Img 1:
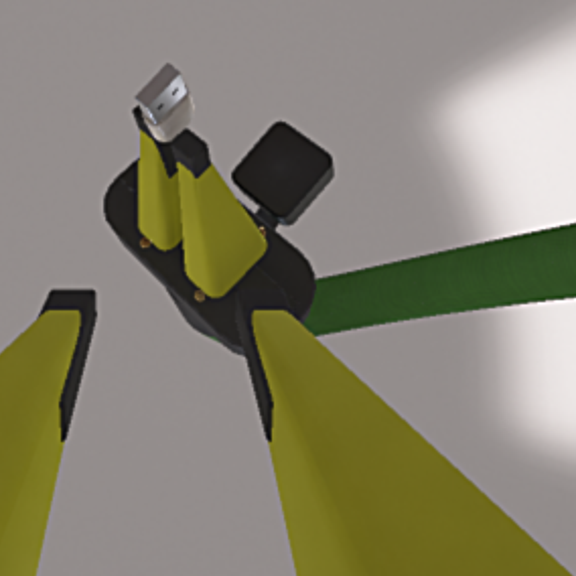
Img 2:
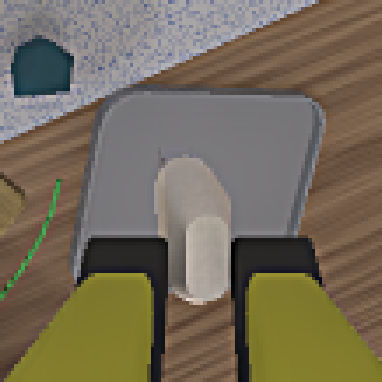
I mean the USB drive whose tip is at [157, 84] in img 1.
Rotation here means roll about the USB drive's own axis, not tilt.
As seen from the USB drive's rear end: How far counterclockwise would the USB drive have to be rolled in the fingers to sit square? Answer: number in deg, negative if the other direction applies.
-0.6
